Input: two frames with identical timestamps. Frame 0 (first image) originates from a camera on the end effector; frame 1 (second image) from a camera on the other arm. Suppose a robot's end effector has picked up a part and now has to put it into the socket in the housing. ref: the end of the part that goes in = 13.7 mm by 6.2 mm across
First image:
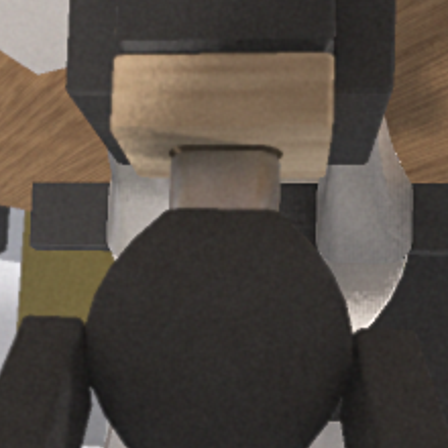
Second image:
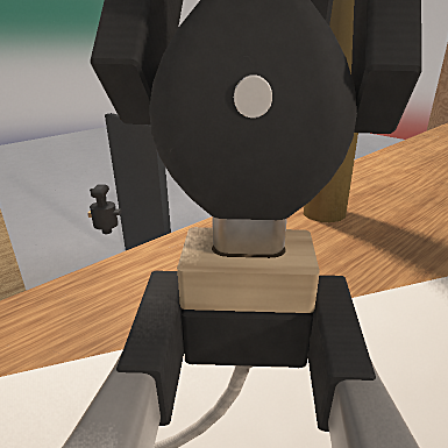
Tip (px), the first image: (225, 159)
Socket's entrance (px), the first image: (225, 154)
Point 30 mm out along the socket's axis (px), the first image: (217, 396)
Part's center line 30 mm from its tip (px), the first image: (217, 400)
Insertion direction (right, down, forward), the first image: [0.03, -1.00, 0.08]
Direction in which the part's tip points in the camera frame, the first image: [0.03, -1.00, 0.08]
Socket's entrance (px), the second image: (248, 248)
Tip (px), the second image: (248, 246)
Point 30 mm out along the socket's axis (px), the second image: (253, 75)
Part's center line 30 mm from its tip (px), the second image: (253, 71)
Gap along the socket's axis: 0.6 mm
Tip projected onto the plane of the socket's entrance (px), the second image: (248, 249)
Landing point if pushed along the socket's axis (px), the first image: (225, 154)
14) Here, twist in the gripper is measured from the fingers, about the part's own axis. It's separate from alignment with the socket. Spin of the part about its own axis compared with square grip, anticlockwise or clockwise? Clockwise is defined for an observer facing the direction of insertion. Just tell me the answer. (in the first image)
Anticlockwise
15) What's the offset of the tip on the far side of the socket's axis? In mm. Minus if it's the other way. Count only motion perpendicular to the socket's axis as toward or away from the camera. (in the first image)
0.1
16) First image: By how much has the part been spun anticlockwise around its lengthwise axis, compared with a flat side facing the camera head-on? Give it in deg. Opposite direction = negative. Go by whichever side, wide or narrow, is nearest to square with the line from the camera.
5
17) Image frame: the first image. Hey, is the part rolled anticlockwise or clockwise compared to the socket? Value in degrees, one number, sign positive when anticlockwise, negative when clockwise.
0
